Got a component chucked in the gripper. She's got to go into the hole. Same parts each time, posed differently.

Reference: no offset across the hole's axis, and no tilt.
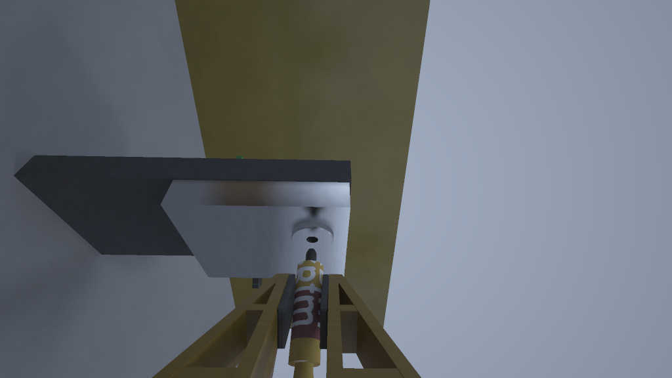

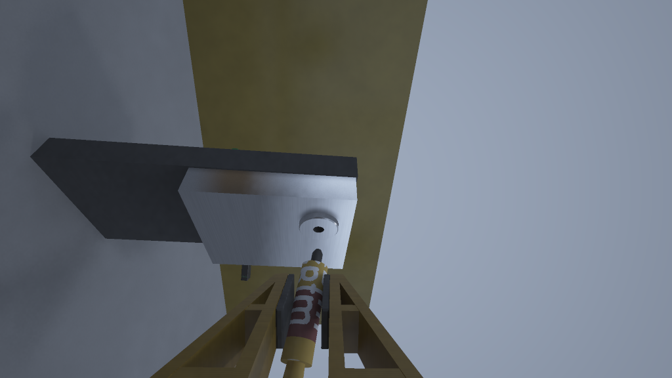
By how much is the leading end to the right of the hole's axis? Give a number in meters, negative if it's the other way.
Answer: 0.0002

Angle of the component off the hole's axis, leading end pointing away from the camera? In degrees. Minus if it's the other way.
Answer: 0

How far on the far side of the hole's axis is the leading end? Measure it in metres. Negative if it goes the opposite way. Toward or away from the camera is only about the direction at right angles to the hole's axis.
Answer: -0.0037

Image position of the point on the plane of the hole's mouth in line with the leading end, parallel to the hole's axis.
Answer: (319, 224)

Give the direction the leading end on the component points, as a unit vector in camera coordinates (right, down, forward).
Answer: [0.13, -0.73, 0.67]

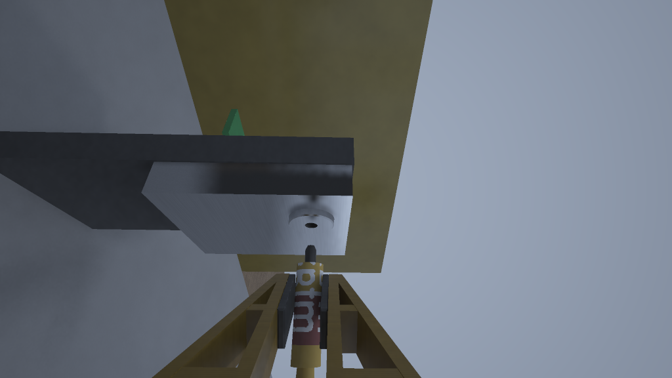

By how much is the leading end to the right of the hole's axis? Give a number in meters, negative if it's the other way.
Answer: 0.0003

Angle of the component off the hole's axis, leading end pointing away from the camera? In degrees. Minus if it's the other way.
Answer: -6

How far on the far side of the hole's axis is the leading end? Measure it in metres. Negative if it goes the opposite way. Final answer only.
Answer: 0.0049

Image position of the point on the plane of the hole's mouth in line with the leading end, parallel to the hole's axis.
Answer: (311, 231)

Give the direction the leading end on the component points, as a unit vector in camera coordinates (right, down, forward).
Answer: [0.01, -0.90, 0.43]

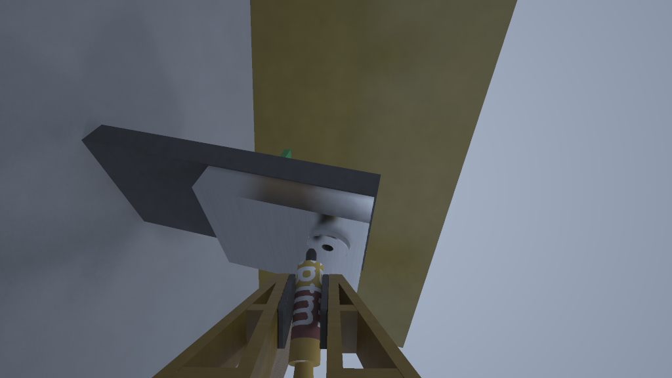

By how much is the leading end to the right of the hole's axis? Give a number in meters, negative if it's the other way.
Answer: -0.0052

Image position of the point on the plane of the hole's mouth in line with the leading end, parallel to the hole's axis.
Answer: (313, 244)

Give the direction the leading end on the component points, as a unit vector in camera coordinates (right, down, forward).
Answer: [0.00, -0.74, 0.67]

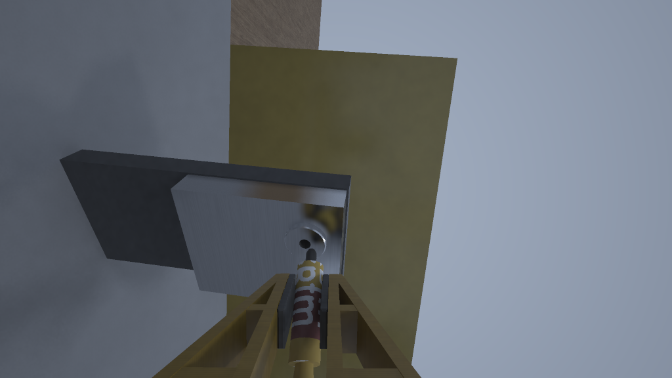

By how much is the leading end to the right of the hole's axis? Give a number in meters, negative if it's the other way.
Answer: 0.0029

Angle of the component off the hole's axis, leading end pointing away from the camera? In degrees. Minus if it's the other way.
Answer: -15

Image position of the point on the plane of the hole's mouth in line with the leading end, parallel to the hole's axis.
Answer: (313, 245)

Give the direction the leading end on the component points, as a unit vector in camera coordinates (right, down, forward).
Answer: [0.00, -0.74, 0.67]

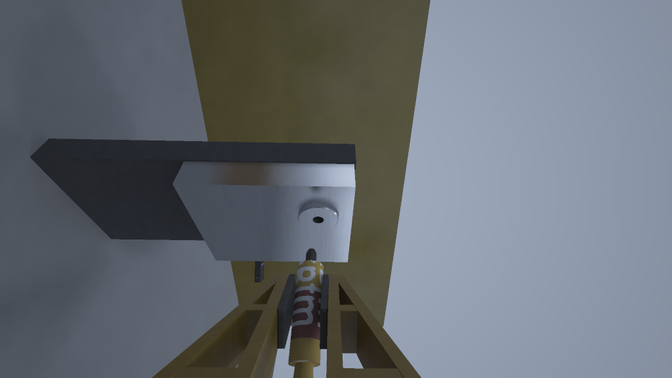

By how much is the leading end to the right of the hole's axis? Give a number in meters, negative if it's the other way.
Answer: -0.0018

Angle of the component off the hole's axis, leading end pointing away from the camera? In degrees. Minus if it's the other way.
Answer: 0

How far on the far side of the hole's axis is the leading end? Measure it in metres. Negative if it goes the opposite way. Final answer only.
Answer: 0.0020

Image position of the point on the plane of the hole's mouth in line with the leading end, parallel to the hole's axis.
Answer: (313, 222)

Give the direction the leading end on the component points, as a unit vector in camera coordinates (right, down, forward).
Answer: [0.00, -0.74, 0.67]

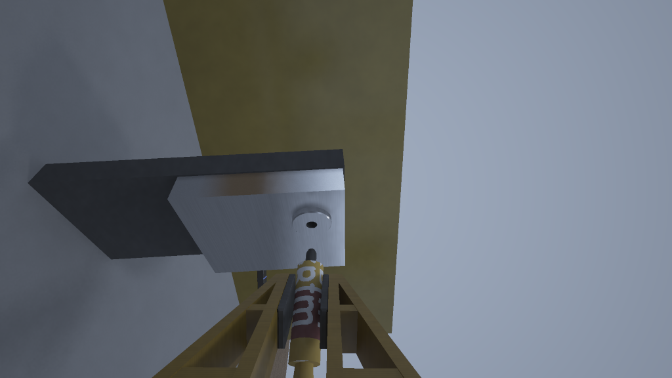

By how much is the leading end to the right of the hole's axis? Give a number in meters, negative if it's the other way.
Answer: 0.0000

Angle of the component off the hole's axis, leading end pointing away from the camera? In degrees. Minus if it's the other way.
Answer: -2

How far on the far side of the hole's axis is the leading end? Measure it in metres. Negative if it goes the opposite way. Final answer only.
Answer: -0.0013

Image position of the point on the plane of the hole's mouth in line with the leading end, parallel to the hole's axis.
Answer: (311, 222)

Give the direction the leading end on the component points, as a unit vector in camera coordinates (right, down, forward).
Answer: [0.00, -0.74, 0.67]

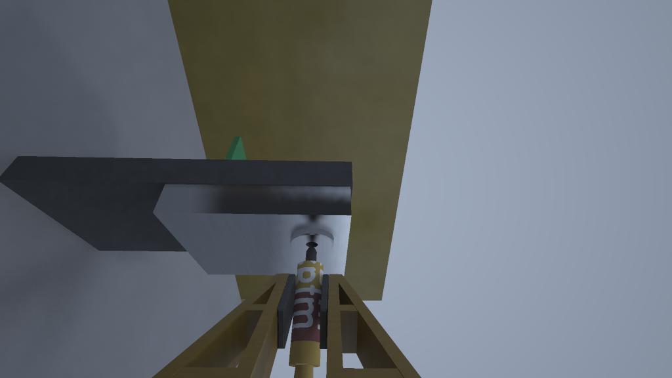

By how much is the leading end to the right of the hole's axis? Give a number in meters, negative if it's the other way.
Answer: 0.0000

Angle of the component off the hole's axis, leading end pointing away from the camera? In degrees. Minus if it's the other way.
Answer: 0

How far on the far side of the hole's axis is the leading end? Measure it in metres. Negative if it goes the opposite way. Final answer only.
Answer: -0.0001

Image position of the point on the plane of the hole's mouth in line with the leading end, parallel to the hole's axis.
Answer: (311, 244)

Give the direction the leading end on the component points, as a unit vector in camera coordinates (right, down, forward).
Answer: [0.01, -0.80, 0.60]
